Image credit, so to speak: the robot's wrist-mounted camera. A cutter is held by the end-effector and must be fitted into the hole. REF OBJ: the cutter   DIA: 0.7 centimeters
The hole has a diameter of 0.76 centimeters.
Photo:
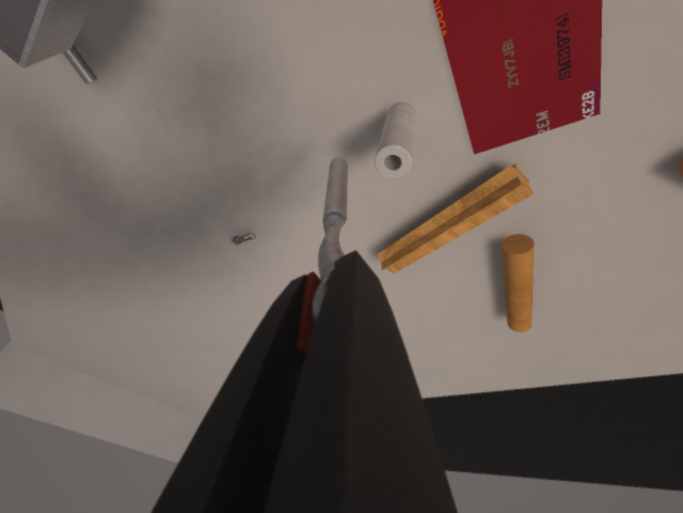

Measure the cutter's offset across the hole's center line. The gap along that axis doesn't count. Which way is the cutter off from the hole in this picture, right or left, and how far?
Left, 21 mm

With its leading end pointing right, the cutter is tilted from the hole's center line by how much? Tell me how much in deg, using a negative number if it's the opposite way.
-9

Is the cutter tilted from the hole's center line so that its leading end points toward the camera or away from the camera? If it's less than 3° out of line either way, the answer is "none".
Away

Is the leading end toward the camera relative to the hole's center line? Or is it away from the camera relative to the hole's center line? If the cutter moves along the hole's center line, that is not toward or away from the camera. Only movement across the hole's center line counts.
Toward

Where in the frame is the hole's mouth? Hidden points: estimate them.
(392, 163)

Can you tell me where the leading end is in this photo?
(338, 165)

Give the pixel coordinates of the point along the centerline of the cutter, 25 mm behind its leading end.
(336, 198)

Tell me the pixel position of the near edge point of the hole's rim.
(395, 155)

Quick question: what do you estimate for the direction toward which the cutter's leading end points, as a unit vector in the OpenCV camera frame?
[0.03, -0.65, 0.76]

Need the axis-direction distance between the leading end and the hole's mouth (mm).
18

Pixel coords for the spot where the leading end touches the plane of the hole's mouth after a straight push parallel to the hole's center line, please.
(348, 141)

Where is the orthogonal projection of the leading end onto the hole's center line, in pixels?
(387, 188)

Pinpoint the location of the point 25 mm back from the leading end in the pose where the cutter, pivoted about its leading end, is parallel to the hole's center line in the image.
(322, 206)
